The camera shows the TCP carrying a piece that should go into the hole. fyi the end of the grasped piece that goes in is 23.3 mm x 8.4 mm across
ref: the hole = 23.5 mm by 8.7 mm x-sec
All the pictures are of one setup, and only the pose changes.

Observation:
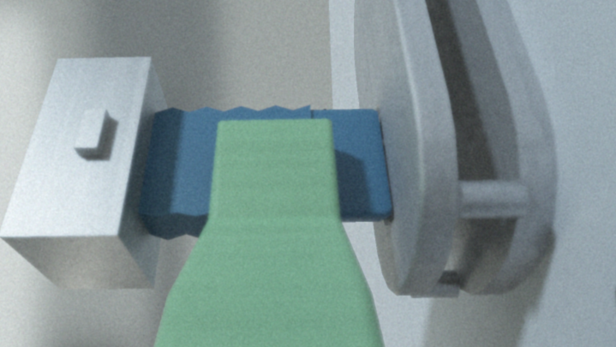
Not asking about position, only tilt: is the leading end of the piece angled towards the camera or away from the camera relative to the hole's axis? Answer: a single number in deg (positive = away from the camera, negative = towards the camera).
0
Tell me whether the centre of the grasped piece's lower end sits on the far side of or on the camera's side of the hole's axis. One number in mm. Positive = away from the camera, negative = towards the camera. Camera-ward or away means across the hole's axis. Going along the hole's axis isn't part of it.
0
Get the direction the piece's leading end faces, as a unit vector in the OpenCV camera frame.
[1.00, -0.02, -0.02]
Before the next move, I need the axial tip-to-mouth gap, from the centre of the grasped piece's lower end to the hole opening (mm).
0

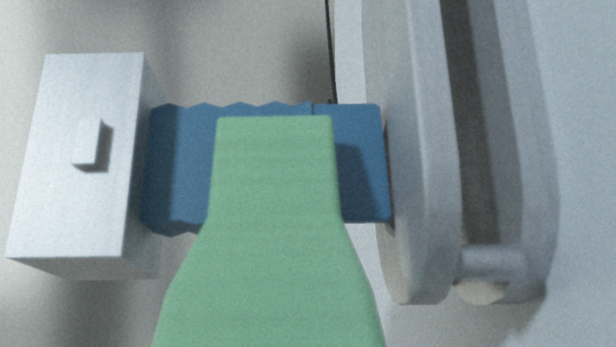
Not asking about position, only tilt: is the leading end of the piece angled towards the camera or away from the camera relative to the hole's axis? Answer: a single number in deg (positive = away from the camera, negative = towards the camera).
0
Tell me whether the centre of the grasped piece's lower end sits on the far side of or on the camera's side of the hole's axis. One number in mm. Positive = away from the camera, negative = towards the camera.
-1
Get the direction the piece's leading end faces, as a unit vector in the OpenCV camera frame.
[1.00, -0.02, -0.02]
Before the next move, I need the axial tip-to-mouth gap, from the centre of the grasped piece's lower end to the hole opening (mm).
1

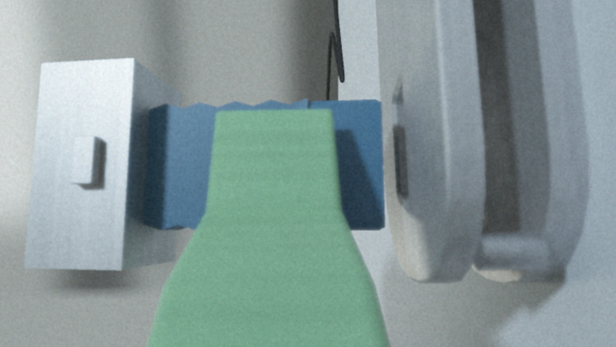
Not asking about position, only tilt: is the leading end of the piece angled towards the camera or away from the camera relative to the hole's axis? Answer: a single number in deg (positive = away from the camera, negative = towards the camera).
-8
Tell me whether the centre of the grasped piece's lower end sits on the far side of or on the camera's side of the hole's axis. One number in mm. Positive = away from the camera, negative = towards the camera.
0
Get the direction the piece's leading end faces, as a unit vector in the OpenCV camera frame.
[0.99, -0.02, -0.17]
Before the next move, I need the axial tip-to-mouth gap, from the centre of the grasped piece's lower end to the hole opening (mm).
3

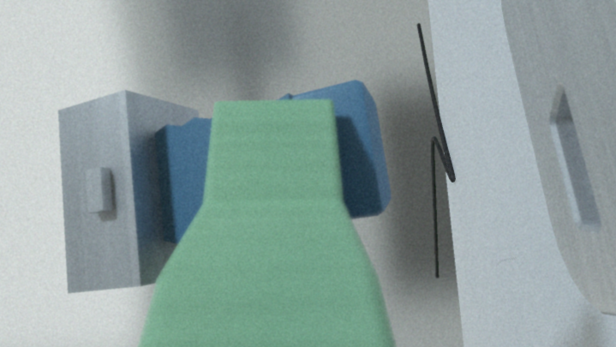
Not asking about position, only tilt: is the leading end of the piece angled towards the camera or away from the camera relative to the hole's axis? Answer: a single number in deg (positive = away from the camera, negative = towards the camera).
-14
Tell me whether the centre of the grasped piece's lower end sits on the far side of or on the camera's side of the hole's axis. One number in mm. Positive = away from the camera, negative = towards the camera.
0
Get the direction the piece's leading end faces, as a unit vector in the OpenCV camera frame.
[0.89, -0.19, -0.41]
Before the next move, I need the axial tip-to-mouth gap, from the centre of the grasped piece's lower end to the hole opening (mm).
30

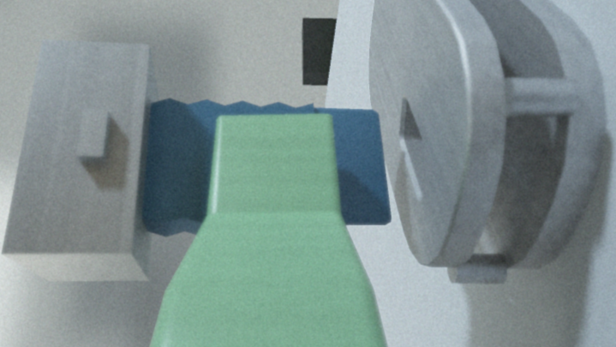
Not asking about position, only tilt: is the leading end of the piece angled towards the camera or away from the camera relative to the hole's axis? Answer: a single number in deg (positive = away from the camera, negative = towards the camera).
7
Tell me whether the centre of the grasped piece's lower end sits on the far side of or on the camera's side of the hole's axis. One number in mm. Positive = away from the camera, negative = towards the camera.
5
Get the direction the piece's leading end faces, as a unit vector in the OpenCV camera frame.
[0.99, 0.02, 0.12]
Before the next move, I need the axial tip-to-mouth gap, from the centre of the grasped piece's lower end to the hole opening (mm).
5

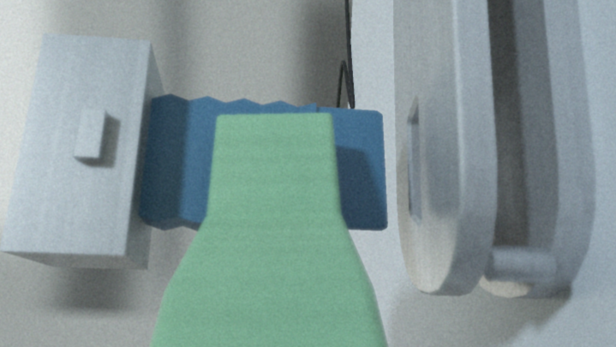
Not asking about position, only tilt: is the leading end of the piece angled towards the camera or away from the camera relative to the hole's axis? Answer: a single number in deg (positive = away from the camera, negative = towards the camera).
7
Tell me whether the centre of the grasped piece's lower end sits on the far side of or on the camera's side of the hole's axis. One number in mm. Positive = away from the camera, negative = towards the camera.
0
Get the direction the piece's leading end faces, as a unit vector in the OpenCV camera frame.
[1.00, 0.06, 0.08]
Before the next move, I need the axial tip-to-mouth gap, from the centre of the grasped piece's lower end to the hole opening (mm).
6

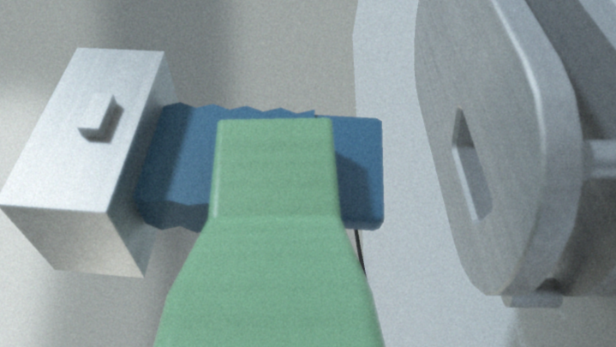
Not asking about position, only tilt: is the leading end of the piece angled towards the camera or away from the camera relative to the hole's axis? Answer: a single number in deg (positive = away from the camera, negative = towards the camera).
-3
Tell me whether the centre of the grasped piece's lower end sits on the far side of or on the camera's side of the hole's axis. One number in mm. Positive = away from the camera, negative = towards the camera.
3
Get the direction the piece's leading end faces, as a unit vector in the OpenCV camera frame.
[0.99, 0.06, -0.10]
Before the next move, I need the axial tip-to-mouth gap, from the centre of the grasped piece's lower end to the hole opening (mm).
15

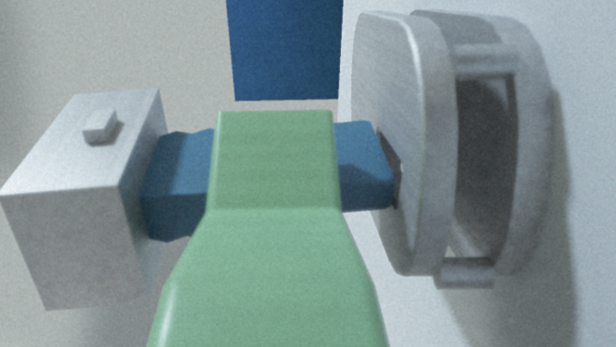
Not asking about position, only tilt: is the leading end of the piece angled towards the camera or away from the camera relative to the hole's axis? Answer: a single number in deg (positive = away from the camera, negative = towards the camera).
1
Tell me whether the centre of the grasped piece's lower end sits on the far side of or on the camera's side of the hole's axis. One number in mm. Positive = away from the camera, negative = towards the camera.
2
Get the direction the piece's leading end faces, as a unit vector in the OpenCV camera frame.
[1.00, -0.09, -0.01]
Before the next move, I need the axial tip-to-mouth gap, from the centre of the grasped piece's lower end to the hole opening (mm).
1
